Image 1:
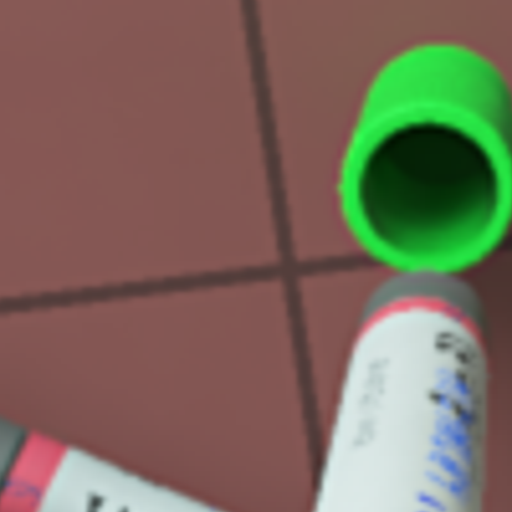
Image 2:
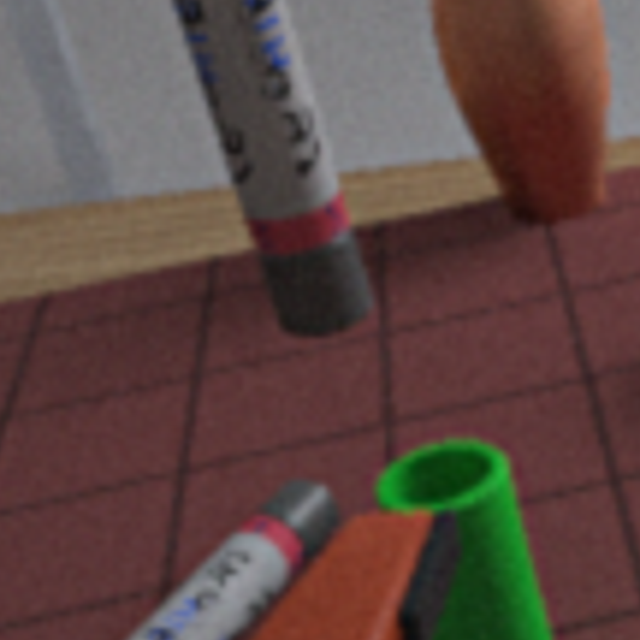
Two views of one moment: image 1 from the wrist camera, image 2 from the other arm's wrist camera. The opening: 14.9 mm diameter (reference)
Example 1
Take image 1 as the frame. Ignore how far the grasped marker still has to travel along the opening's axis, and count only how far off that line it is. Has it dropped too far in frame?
Yes
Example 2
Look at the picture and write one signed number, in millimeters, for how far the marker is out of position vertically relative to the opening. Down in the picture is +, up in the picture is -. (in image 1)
+8.8 mm
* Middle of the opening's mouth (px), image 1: (429, 190)
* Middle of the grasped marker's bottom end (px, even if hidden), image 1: (425, 330)
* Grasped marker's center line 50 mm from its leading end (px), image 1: (404, 481)
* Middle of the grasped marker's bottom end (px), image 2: (328, 319)
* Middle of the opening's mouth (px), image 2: (440, 475)
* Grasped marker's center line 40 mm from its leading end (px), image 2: (240, 36)
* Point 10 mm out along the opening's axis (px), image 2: (423, 415)
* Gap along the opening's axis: 27.3 mm
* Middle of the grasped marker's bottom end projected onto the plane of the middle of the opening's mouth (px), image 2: (378, 487)
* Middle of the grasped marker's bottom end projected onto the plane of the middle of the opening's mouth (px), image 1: (433, 271)
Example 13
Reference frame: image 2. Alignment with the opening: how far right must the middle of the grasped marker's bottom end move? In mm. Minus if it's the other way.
8.6
